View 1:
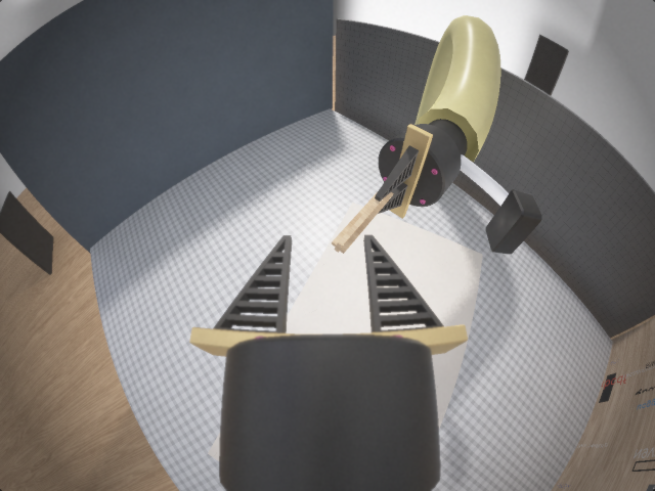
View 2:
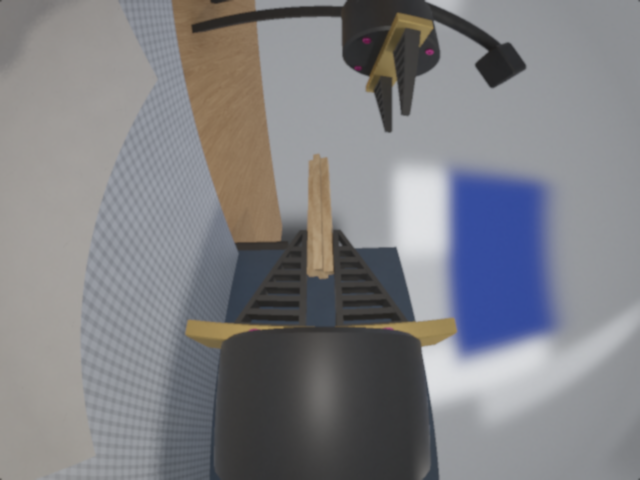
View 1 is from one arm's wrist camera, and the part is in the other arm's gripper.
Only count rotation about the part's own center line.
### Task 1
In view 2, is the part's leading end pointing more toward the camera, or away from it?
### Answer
Away
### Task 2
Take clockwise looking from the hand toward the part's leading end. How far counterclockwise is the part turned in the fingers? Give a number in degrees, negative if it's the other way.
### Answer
14
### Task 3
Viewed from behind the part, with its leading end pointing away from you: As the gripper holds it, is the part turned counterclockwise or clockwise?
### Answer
Counterclockwise
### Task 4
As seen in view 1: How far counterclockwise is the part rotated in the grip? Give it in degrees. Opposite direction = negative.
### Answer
-14
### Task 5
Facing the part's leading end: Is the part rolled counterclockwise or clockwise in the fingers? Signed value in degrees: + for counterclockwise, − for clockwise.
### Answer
-14
